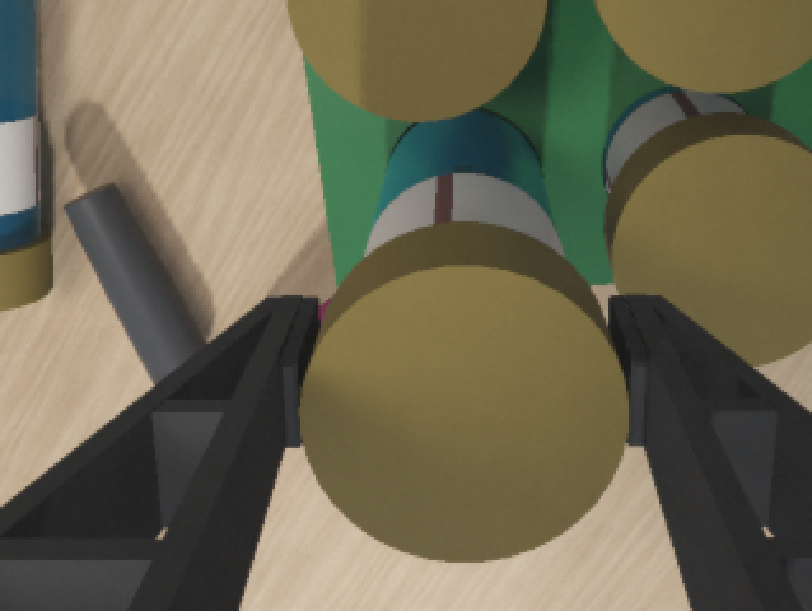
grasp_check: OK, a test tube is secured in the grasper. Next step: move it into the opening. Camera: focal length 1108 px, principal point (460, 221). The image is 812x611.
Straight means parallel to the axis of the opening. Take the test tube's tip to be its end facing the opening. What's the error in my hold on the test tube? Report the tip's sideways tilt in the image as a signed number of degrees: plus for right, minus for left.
-2°
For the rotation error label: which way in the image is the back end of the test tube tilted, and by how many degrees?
Right, 2°
